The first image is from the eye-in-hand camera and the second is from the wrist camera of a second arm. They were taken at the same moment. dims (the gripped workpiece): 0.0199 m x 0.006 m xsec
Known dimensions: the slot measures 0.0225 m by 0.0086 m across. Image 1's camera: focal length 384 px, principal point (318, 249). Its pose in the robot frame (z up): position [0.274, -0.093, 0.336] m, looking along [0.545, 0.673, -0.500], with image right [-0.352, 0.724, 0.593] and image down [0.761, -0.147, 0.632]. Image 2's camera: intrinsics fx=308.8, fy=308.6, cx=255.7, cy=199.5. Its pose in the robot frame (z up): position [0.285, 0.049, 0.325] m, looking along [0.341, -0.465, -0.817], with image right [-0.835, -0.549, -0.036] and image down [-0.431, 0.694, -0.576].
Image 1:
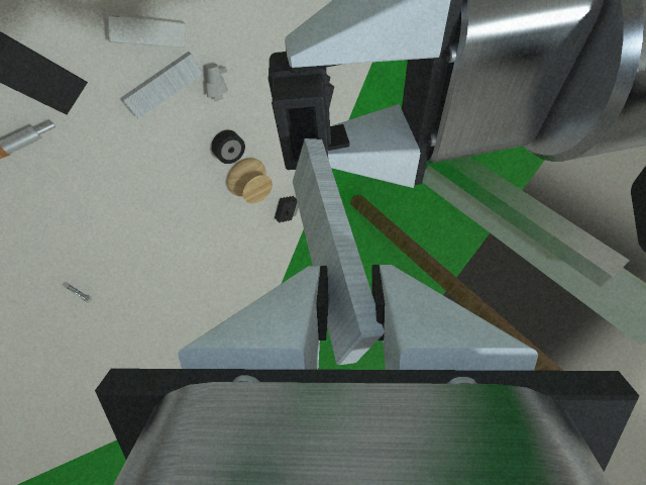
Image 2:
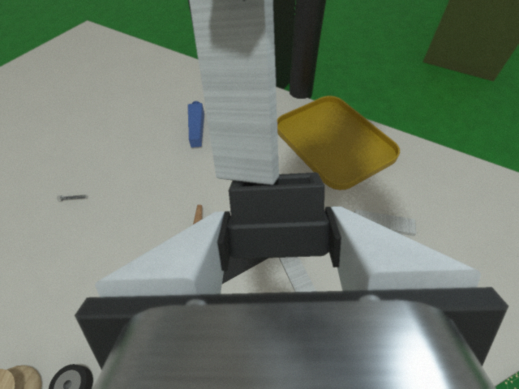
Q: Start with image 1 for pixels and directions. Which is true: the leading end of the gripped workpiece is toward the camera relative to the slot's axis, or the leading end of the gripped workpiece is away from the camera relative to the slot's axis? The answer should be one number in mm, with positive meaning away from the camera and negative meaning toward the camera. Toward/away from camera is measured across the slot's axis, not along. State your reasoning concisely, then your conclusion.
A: Image 1: leading end at (306, 160), slot at (302, 137)
Image 2: leading end at (247, 178), slot at (275, 180)
Let g be the gap along the axis, d the offset away from image 1's camera, and s the offset to the right in image 1
s ≈ 1.0 mm
In image 1 it looks 7.6 mm out along the axis: 0.67 g + 0.75 d = 7.6
In image 2 it looks 1.1 mm out along the axis: 0.96 g + 0.03 d - 0.28 s = 1.1
Solving: g = 1.2 mm, d = 9.1 mm
Final answer: +9.1
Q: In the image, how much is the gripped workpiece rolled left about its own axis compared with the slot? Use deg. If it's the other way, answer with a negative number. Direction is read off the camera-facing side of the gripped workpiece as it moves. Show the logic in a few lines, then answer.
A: Across its leading end, its midline runs from (299, 160) to (312, 160)
Matched to the slot, that would run from (299, 161) to (312, 158)
So it's rolled about 20° right
Final answer: -20
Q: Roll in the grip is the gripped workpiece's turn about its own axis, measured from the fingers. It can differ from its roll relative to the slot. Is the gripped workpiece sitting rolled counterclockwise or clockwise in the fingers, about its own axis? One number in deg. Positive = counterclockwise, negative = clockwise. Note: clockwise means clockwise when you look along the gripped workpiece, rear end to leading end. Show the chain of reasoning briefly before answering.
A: Across its leading end, its midline runs from (299, 160) to (312, 160)
Square in the fingers, that would run from (299, 161) to (312, 158)
So it's rolled about 20° clockwise
Final answer: -20
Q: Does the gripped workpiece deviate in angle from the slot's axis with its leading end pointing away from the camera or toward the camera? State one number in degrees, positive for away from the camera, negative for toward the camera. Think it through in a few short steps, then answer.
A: If it were straight, the gripped workpiece would be seen about 45° from end-on
It's seen about 45° from end-on
Its rear end leans 45 - 45 = 0°
Final answer: 0
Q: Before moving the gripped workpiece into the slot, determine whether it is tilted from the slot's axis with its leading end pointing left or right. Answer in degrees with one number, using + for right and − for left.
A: -10
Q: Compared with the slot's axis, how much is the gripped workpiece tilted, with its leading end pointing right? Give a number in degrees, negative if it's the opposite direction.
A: -10
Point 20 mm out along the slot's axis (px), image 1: (303, 183)
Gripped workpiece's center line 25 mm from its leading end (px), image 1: (321, 215)
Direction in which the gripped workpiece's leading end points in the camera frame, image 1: [-0.21, -0.82, 0.53]
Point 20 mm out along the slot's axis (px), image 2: (272, 117)
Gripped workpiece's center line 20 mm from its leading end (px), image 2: (241, 118)
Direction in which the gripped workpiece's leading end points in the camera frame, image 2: [0.07, 0.86, 0.50]
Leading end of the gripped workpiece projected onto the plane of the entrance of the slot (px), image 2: (247, 181)
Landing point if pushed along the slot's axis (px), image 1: (306, 158)
